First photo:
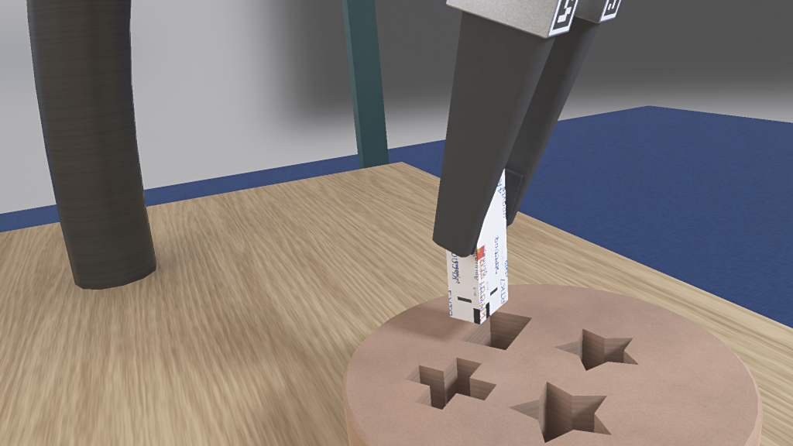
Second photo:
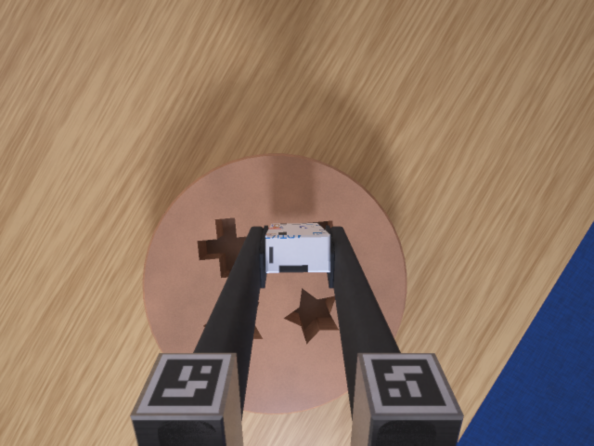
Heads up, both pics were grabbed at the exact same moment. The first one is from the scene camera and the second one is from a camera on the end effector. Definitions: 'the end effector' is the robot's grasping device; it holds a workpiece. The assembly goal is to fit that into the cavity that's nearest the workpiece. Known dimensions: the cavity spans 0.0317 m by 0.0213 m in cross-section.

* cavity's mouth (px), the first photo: (497, 328)
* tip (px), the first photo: (479, 309)
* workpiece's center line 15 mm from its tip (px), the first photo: (478, 278)
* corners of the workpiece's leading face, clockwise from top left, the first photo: (452, 317), (479, 295), (505, 301), (479, 324)
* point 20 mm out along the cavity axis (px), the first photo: (495, 288)
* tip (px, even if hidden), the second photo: (294, 236)
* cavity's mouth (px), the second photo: (307, 240)
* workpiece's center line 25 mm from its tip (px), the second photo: (295, 242)
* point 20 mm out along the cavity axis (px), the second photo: (309, 245)
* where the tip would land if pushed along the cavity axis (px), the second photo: (293, 234)
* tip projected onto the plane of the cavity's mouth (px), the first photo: (480, 334)
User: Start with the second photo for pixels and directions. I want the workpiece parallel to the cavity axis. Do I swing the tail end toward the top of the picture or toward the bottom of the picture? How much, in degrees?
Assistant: up, 1 deg
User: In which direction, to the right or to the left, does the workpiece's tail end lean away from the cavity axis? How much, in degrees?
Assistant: left, 1 deg
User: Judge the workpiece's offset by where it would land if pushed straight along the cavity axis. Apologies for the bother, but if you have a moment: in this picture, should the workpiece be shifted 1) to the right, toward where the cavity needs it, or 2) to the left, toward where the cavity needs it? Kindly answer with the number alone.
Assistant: 1
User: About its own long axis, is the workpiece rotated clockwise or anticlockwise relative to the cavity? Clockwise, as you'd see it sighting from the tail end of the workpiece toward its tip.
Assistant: clockwise
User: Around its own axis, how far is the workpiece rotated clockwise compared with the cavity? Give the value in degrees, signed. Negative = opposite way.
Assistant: 4
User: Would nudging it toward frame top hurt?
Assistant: Yes
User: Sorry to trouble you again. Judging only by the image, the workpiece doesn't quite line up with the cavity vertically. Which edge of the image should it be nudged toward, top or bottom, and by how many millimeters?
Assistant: Bottom, 4 mm
